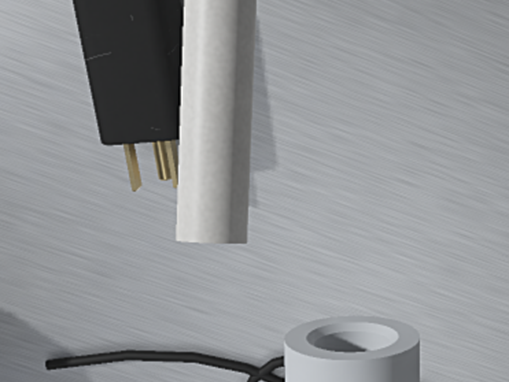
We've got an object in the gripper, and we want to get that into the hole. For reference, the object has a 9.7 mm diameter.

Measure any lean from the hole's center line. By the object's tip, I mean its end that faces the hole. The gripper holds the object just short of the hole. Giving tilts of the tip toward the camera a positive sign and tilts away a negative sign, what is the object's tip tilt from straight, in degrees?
+11°
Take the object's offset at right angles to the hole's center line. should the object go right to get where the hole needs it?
yes
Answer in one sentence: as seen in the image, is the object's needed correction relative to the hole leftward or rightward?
Its needed correction is rightward.
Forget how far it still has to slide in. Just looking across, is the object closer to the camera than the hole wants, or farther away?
farther away
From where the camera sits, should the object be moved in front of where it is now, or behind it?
in front
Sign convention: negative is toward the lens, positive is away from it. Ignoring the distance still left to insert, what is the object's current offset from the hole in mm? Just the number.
11.0
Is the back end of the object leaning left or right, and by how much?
Right, 4°
